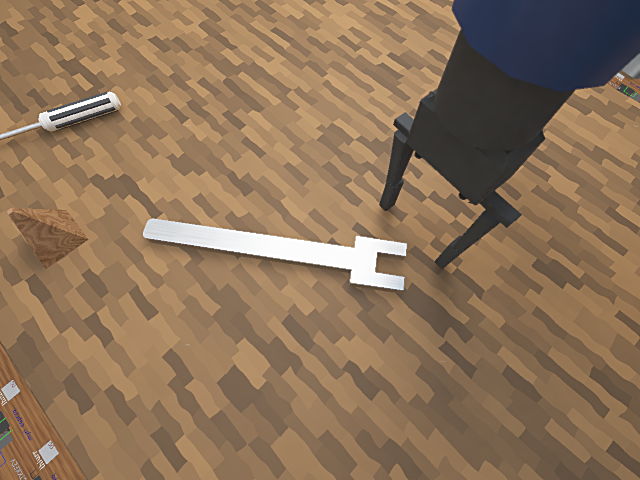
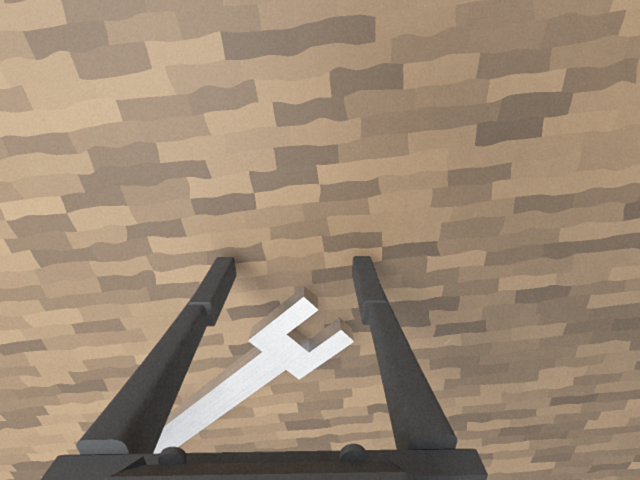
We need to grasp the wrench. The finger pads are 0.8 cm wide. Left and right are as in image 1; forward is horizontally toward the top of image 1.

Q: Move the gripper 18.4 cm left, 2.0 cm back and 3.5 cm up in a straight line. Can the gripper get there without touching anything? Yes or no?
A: Yes
